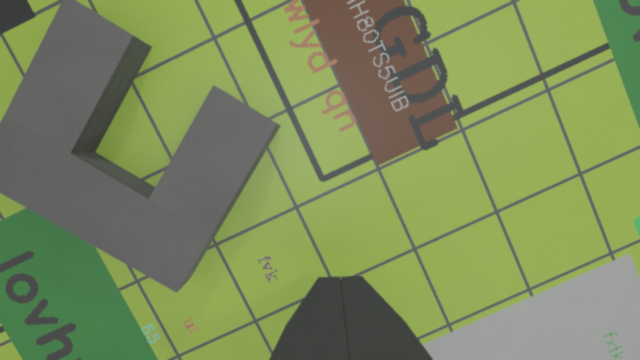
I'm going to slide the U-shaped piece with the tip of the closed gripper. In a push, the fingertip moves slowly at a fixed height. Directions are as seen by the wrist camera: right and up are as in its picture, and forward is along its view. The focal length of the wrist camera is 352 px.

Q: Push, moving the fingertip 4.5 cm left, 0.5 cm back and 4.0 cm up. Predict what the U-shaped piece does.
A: It slides, and turns counterclockwise by about 5° (seen from above).

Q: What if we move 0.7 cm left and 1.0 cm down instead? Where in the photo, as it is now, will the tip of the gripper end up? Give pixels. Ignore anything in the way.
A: (320, 308)

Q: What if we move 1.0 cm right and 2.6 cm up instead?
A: (367, 208)

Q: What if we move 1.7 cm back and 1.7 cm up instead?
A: (343, 242)

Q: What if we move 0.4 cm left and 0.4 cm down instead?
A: (327, 291)
